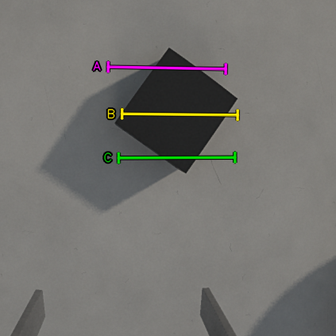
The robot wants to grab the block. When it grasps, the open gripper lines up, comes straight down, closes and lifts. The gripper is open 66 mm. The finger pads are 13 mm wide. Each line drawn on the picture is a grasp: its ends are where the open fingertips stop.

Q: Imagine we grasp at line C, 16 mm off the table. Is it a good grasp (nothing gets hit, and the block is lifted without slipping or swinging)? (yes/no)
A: no
